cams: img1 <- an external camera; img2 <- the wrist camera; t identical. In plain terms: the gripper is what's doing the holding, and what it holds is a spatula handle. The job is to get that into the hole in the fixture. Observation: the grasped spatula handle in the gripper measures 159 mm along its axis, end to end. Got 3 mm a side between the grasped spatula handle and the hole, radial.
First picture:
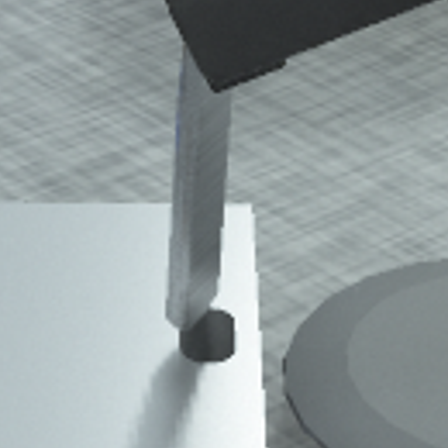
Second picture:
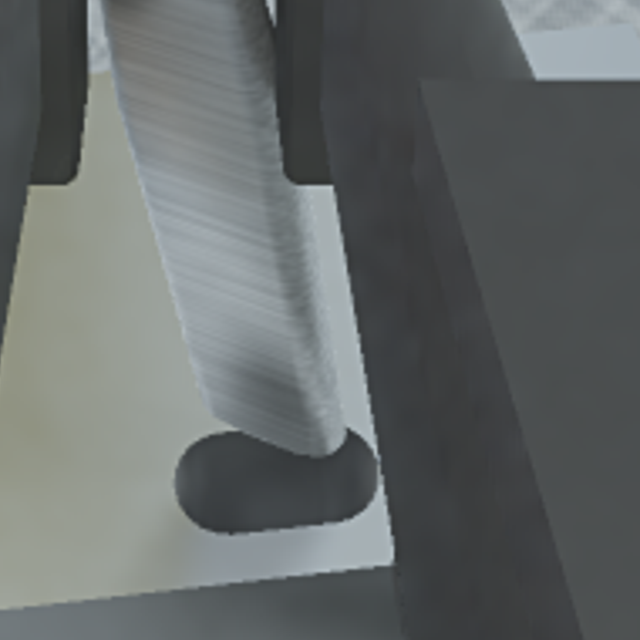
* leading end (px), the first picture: (191, 318)
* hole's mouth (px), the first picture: (207, 334)
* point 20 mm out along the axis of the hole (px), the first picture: (209, 251)
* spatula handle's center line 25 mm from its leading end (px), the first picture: (197, 222)
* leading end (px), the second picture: (276, 429)
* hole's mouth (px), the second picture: (276, 477)
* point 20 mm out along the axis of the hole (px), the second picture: (285, 383)
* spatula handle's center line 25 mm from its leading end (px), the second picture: (251, 315)
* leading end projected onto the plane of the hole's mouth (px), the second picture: (275, 446)
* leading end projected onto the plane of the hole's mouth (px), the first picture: (190, 333)
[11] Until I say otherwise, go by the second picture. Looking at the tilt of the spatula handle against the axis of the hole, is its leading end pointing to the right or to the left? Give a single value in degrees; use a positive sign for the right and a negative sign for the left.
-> 7
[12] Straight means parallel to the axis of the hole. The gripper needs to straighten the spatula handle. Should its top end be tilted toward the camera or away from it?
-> away
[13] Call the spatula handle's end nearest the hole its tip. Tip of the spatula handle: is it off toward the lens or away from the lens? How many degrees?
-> Away from the lens, 4°
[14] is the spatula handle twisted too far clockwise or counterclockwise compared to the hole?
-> clockwise
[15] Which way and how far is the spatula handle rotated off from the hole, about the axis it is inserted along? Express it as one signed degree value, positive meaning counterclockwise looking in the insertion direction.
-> -33°
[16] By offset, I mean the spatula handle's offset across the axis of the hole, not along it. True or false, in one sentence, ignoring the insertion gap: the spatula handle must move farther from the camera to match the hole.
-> False, it must not move farther from the camera.
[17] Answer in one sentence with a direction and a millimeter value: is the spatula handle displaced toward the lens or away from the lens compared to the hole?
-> It is displaced 3.4 mm away from the lens.
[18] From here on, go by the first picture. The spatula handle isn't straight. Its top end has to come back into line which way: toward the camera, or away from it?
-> away
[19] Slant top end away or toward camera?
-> away
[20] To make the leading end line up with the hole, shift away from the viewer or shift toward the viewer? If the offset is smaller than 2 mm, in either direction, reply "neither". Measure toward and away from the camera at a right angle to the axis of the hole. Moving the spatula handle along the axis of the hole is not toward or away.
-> neither
